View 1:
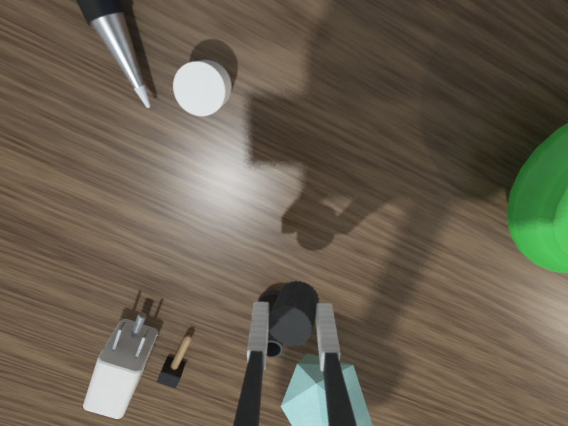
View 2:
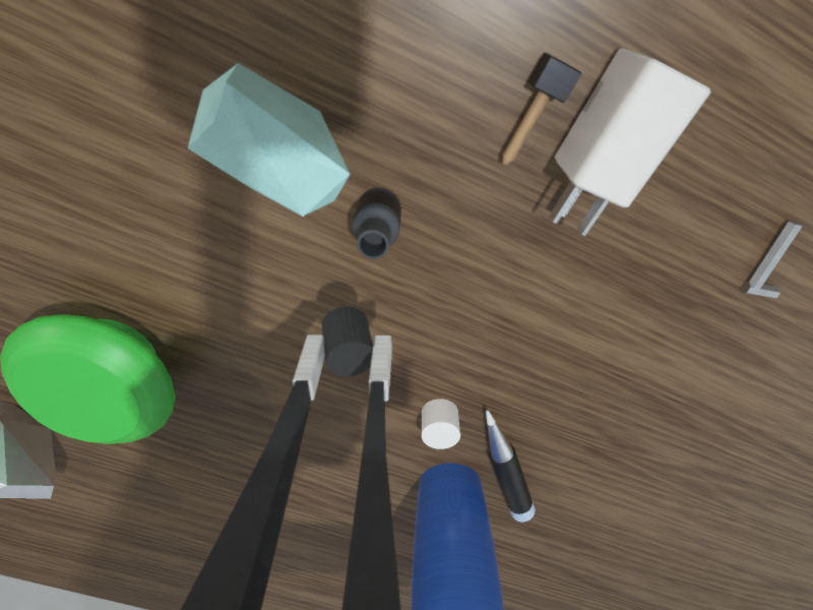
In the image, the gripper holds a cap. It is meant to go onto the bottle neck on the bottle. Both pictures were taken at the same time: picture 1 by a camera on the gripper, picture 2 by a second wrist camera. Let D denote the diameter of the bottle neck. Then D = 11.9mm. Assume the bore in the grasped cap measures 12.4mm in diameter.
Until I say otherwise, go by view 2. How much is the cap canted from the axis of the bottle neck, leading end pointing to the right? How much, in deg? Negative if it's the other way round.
-14
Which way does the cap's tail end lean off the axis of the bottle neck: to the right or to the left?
right
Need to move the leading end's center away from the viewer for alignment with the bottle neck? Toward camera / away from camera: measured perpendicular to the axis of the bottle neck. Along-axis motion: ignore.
no
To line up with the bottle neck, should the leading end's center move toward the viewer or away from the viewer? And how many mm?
toward, 35.7 mm
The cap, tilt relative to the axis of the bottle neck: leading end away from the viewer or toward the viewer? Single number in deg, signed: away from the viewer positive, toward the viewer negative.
-4
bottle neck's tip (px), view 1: (271, 349)
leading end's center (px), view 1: (299, 299)
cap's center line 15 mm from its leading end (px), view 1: (291, 318)
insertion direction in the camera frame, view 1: [0.01, -0.43, 0.90]
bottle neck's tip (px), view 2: (372, 245)
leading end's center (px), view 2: (344, 323)
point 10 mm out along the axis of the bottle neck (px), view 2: (370, 258)
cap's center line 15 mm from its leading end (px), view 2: (349, 350)
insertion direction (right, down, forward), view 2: [0.03, -0.55, 0.84]
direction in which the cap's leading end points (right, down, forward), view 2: [-0.20, -0.63, 0.75]
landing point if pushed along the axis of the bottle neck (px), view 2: (345, 320)
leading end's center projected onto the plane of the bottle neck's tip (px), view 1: (298, 295)
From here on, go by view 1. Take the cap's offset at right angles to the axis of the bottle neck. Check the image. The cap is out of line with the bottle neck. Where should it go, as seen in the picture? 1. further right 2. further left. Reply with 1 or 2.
2
